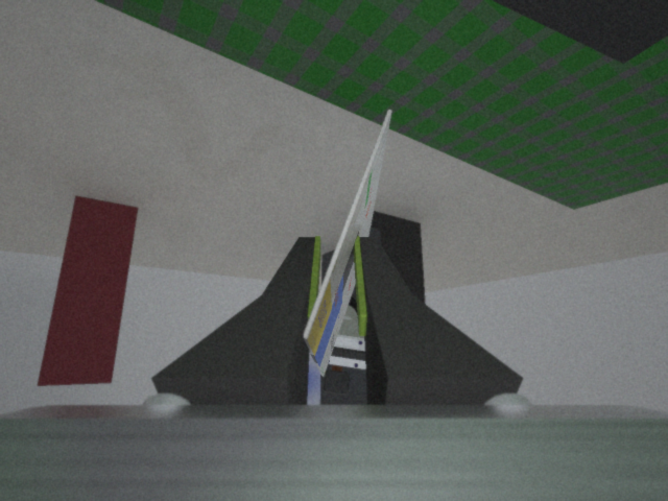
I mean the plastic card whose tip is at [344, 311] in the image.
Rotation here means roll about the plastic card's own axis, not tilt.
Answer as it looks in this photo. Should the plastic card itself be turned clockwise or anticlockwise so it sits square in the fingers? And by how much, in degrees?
anticlockwise, 19°

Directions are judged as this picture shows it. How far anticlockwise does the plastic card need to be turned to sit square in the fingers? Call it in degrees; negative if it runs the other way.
19

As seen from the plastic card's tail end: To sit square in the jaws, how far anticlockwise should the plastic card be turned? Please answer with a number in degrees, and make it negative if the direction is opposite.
19
